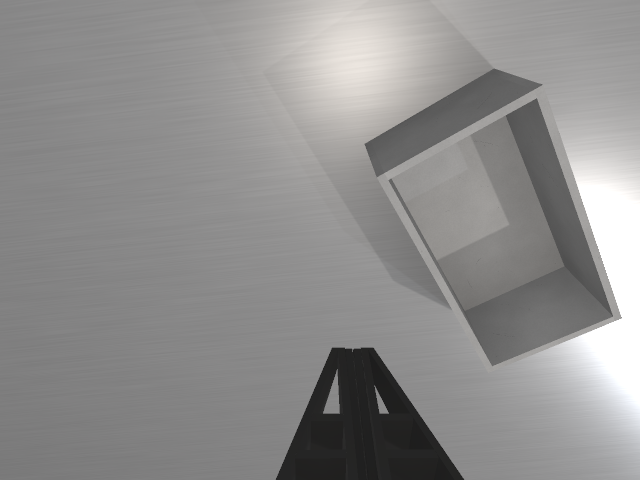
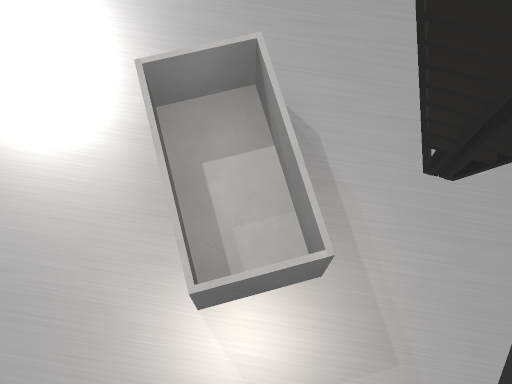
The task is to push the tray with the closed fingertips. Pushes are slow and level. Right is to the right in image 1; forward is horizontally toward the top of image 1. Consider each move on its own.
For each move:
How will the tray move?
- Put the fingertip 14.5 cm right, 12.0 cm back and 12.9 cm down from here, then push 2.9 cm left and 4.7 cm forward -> It slides along with almost no turn.
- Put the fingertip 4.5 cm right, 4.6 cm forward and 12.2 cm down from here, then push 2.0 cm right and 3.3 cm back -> It slides along with almost no turn.
